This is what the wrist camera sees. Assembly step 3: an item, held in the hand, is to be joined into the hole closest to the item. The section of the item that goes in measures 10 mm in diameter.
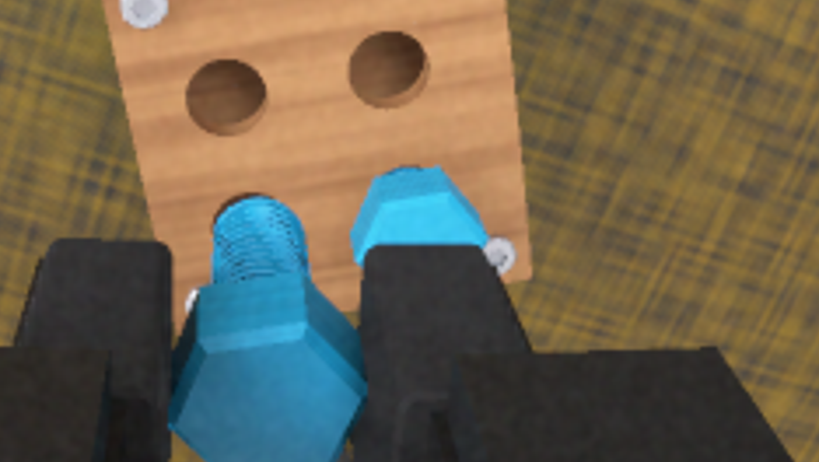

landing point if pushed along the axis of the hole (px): (250, 99)
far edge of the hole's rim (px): (228, 136)
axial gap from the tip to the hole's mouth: 42.7 mm
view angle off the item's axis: 28°
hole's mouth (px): (226, 98)
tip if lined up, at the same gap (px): (227, 236)
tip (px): (258, 237)
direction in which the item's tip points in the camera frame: [0.02, -0.36, 0.93]
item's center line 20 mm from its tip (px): (264, 339)
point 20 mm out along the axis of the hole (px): (227, 154)
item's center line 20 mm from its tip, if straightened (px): (264, 334)
